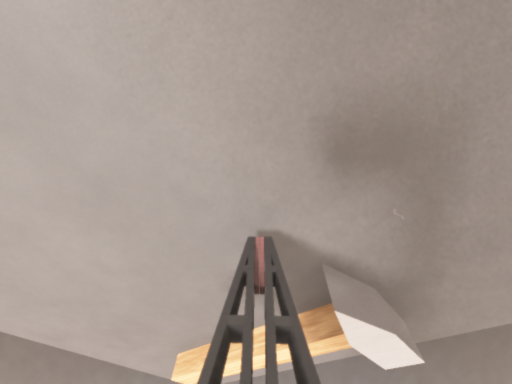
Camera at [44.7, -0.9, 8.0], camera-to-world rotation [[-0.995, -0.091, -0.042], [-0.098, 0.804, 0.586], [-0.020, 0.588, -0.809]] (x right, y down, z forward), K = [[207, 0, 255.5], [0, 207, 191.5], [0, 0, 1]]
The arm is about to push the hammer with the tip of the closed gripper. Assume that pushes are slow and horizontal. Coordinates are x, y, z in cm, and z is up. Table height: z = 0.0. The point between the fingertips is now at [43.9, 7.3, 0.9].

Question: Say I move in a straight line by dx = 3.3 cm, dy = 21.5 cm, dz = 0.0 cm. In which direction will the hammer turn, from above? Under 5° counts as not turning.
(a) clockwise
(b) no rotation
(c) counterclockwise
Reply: c

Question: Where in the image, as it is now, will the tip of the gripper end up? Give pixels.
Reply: [208, 367]
